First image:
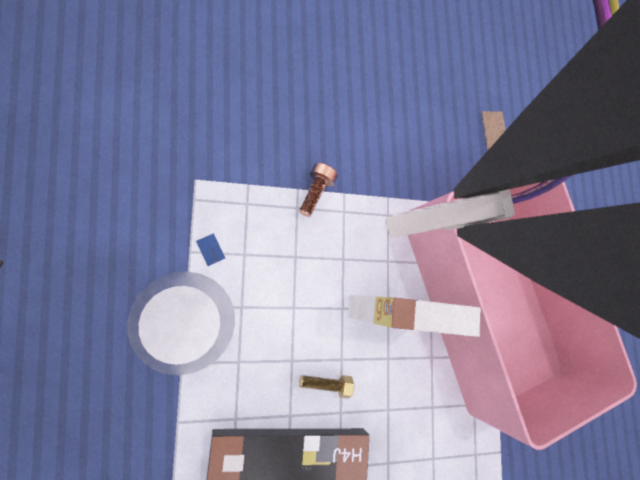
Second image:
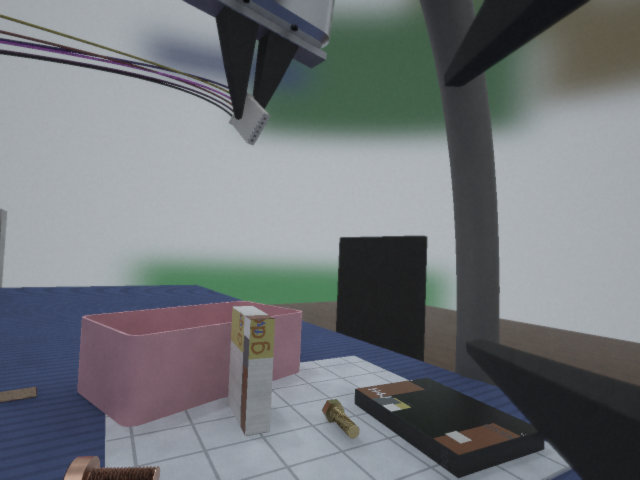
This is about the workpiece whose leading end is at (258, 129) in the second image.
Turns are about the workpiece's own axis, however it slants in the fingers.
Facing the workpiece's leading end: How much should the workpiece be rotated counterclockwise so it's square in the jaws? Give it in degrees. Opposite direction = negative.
7
